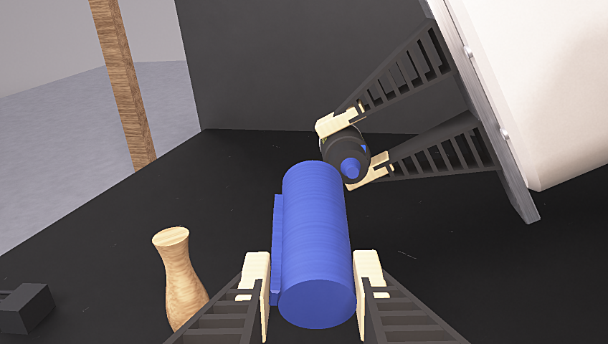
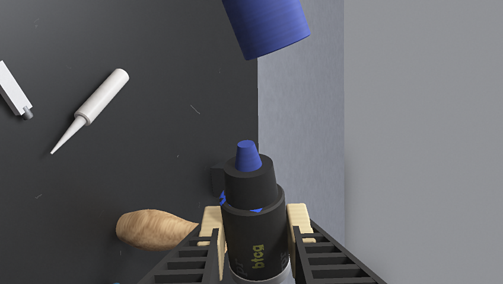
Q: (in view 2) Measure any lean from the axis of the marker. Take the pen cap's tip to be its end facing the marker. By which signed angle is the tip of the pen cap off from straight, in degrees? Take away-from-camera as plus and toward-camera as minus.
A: -10°

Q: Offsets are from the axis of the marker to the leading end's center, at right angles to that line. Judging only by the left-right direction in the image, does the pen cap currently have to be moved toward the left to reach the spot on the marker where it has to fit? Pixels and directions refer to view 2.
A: Yes

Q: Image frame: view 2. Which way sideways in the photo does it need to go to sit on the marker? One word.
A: left

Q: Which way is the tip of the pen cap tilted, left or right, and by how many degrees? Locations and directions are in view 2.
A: Right, 16 degrees

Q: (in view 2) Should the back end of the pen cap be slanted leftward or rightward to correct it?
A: It should be slanted rightward.

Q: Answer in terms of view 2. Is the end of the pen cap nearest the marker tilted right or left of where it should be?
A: right

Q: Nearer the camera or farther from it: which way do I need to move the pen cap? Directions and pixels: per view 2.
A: Nearer the camera.

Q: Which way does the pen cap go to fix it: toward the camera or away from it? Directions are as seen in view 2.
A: Toward the camera, 12 mm.

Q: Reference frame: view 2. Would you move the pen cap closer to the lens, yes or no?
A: Yes
